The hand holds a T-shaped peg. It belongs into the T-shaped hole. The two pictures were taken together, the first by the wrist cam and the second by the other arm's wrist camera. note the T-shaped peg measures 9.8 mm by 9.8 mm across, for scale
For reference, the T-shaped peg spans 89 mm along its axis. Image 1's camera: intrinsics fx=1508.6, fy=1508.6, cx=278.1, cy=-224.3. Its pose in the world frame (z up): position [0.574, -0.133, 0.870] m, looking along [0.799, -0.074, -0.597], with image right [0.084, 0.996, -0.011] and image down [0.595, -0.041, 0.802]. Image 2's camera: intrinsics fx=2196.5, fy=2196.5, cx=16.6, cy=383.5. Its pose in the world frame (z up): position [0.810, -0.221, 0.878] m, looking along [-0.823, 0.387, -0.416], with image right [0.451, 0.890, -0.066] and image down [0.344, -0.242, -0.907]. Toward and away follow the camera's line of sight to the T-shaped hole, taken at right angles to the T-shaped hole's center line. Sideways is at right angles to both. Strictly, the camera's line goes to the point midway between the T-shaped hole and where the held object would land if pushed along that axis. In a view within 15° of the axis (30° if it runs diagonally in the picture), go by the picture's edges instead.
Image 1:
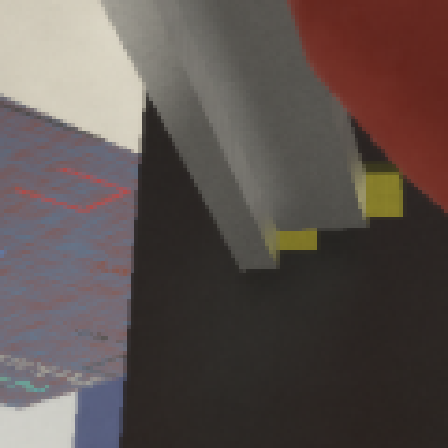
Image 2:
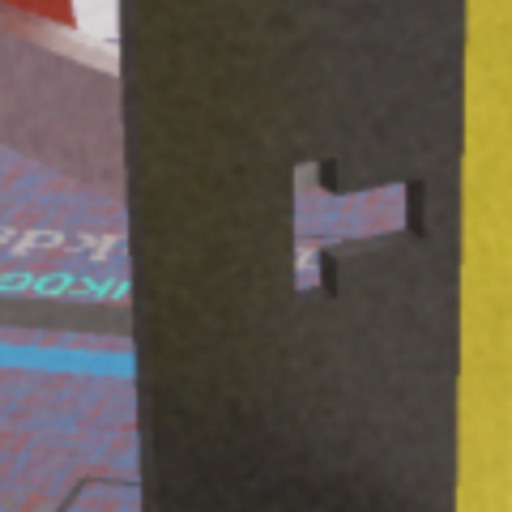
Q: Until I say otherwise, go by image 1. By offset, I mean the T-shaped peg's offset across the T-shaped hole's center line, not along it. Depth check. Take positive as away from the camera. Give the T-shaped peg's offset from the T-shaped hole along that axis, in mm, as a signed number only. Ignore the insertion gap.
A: -2.8
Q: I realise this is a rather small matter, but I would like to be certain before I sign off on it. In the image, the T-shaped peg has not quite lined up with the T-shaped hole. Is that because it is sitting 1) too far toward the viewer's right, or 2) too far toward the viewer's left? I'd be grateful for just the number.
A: 2
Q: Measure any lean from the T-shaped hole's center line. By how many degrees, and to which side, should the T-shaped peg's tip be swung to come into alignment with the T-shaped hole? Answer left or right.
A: 8 degrees, left
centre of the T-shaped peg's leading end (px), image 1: (304, 206)
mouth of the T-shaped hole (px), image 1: (339, 188)
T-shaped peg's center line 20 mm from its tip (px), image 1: (263, 98)
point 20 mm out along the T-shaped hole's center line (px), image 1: (346, 80)
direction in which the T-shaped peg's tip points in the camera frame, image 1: [0.15, 0.59, 0.79]
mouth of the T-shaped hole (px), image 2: (341, 211)
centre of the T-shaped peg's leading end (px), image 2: (284, 171)
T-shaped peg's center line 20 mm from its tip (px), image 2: (125, 106)
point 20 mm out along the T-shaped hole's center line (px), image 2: (209, 135)
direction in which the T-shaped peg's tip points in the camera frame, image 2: [0.51, 0.33, -0.79]
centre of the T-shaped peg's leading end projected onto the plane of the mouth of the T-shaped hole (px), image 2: (305, 183)
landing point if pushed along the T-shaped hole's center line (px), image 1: (304, 219)
